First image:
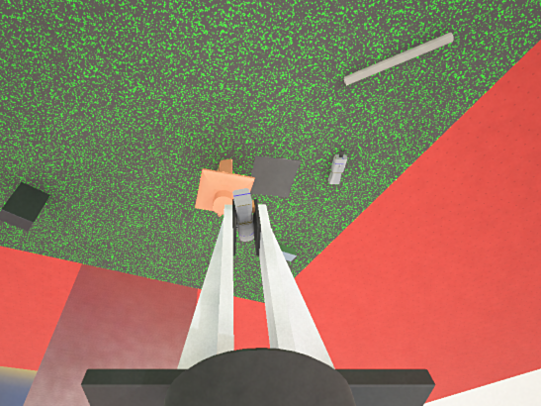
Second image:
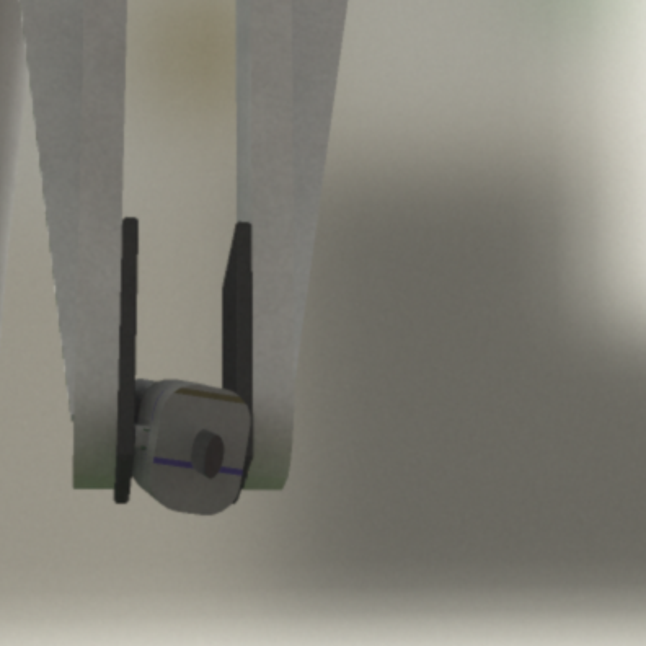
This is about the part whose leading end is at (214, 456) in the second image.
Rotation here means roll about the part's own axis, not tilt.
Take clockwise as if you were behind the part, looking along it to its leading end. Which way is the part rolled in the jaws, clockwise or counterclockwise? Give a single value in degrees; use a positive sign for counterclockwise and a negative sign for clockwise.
8.1
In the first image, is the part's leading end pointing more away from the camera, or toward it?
away
